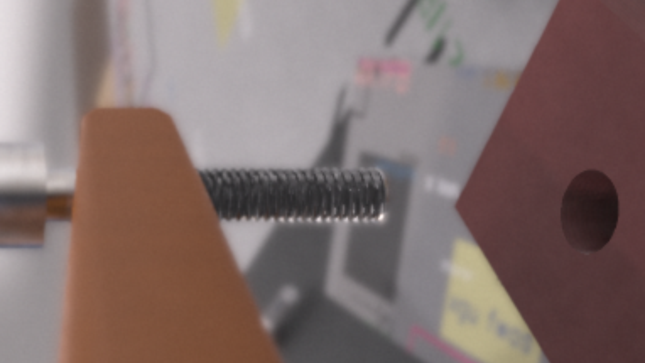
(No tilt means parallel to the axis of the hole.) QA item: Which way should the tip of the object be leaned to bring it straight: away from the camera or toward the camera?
The tip should be leaned 4° away from the camera.
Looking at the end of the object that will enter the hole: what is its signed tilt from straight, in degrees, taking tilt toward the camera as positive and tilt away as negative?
4°
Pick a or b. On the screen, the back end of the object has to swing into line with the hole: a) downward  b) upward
b
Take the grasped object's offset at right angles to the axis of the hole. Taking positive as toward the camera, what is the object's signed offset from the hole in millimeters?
-4.8 mm
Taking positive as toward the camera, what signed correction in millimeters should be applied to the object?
+4.8 mm
